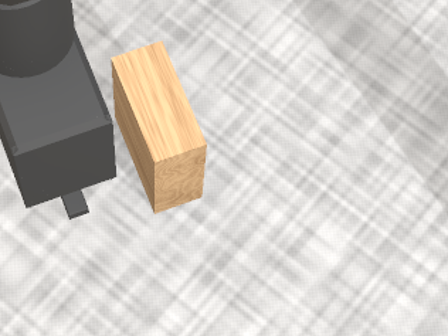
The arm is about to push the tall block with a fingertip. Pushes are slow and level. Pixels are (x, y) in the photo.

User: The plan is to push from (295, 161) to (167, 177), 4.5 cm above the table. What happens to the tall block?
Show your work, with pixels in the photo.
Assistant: In the photo, it goes mostly left.
The center of mass is at (158, 129). Projected to the push's height, it's at (158, 121).
The push's line passes below the center of mass.
Pushing left, below the center of mass, turns it clockwise.
Answer: It slides, and turns clockwise by about 35° (seen from above).
